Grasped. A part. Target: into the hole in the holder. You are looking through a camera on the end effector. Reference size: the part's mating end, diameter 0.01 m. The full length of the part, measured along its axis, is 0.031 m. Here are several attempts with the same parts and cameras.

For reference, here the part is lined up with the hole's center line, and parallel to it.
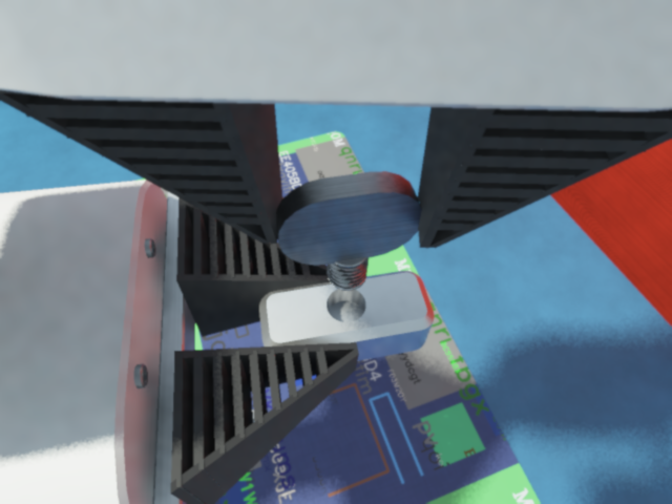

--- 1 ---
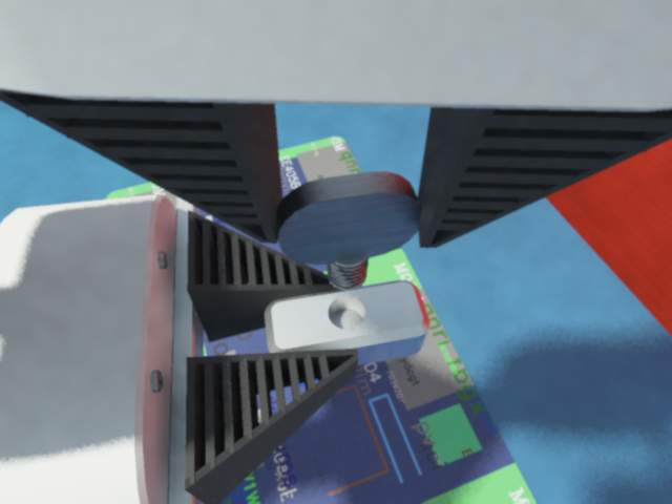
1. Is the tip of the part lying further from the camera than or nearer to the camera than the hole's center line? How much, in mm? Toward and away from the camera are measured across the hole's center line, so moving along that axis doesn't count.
1.7 mm nearer

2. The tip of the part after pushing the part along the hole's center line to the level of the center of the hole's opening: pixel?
(345, 317)

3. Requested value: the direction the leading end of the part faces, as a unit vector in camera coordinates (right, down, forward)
[0.00, 0.58, 0.81]

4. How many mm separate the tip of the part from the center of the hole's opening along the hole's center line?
22.8 mm

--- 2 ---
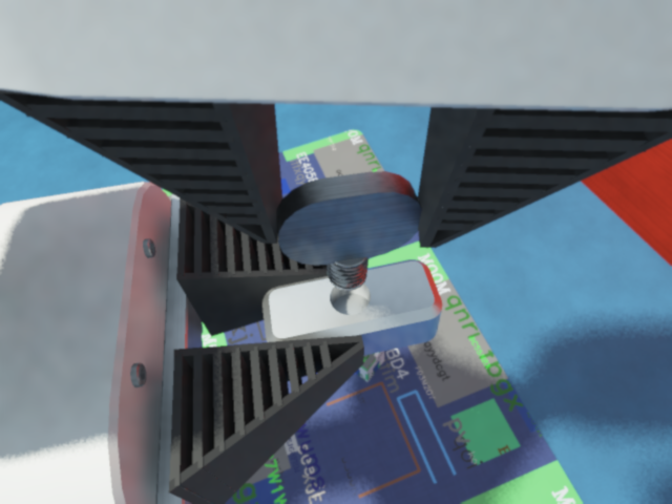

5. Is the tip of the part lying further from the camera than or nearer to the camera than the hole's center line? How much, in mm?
0.0 mm

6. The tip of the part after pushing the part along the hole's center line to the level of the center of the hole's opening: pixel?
(349, 296)

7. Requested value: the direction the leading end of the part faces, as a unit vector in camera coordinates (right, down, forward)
[0.00, 0.58, 0.81]

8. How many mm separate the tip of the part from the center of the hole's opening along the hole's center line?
10.7 mm

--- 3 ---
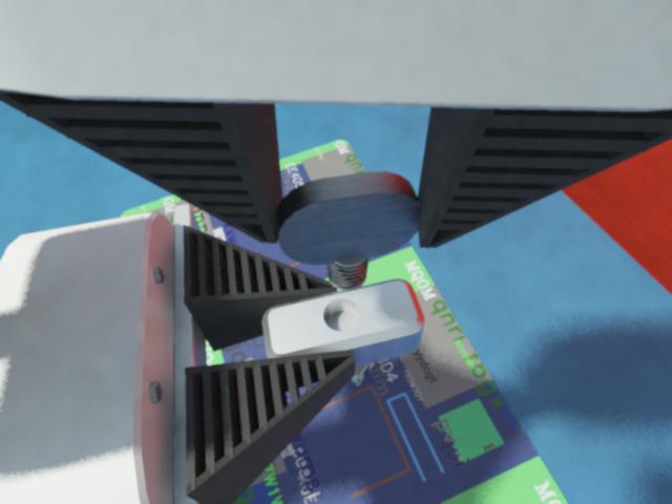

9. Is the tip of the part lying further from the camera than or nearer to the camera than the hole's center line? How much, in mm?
2.5 mm nearer

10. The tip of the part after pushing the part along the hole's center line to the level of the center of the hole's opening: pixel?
(352, 320)

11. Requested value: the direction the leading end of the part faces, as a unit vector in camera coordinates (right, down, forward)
[0.00, 0.58, 0.81]

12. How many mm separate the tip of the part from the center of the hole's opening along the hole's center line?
24.6 mm

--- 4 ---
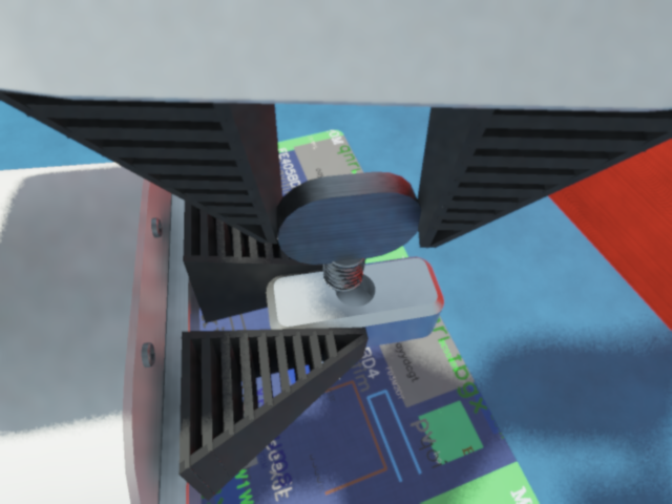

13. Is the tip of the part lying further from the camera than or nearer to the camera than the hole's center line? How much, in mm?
3.2 mm nearer

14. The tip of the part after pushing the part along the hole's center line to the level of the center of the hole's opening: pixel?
(341, 298)

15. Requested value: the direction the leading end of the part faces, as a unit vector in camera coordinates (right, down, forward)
[-0.05, 0.60, 0.80]

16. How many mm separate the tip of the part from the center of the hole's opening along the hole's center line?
10.8 mm

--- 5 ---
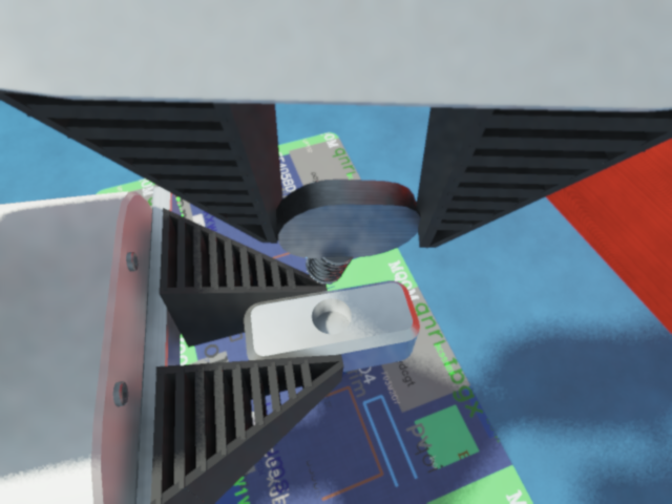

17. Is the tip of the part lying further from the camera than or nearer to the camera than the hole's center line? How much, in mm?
4.8 mm further

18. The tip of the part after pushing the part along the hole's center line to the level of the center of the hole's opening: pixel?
(325, 300)

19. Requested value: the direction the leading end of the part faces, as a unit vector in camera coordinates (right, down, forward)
[-0.27, 0.48, 0.83]

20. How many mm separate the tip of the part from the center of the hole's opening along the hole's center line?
16.9 mm

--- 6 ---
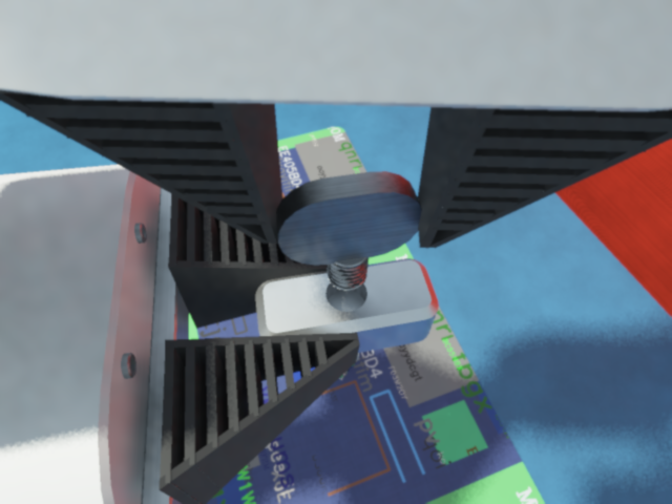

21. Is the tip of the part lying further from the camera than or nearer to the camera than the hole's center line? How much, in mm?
0.3 mm further

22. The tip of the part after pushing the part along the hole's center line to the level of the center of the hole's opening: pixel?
(346, 292)

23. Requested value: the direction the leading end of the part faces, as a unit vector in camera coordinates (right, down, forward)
[0.00, 0.58, 0.81]

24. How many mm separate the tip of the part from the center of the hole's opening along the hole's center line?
8.5 mm

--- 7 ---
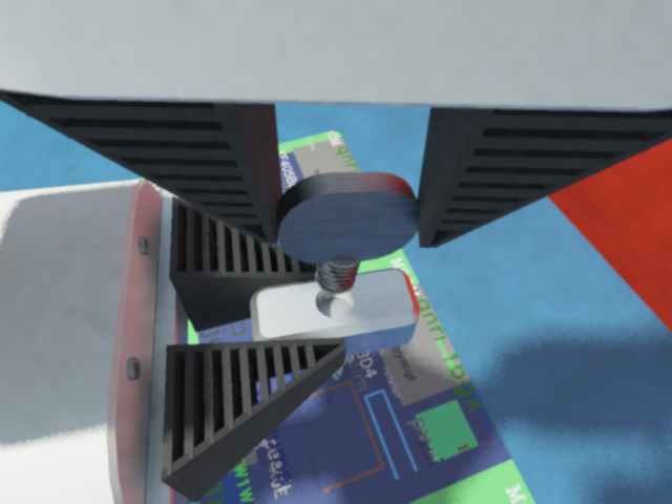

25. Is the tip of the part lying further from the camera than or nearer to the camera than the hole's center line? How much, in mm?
4.0 mm nearer

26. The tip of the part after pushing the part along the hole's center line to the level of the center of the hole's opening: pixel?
(335, 313)

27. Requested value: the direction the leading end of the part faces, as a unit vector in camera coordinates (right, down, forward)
[-0.14, 0.64, 0.75]

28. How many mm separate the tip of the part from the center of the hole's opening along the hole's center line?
17.7 mm
